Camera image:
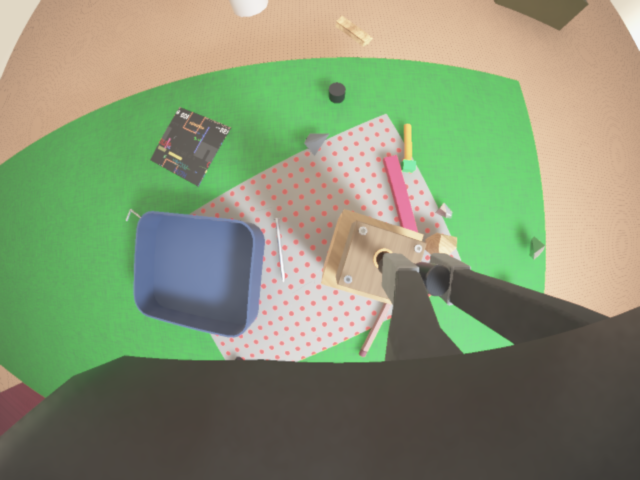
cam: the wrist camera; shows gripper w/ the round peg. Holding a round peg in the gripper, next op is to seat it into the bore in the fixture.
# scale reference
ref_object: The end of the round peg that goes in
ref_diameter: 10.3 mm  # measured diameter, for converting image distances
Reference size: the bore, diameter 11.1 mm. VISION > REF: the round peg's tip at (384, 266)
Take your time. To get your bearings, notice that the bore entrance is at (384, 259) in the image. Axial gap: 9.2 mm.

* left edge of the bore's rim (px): (375, 259)
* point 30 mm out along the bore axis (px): (396, 263)
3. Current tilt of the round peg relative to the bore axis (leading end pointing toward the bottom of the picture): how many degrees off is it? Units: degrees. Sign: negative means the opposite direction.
0
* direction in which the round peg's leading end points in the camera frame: [-0.14, -0.01, 0.99]
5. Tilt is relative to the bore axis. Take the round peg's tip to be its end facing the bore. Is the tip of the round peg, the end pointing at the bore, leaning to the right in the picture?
No
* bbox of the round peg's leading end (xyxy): [379, 259, 390, 272]
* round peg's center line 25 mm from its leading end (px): (402, 271)
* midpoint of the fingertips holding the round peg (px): (415, 270)
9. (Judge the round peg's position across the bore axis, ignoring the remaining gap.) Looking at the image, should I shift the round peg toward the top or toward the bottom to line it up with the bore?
Shift it toward the top of the image.
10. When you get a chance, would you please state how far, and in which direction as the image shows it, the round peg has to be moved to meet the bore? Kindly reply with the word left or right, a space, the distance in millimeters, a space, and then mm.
right 1.6 mm
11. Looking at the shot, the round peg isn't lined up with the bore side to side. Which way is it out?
Left
